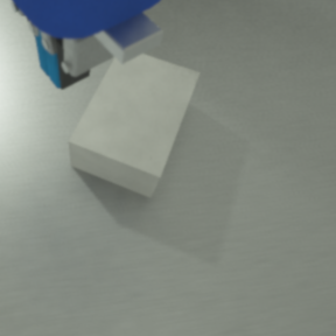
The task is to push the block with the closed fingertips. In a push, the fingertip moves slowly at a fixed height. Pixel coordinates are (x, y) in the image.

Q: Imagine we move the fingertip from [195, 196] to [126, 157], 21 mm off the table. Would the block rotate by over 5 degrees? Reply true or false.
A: true
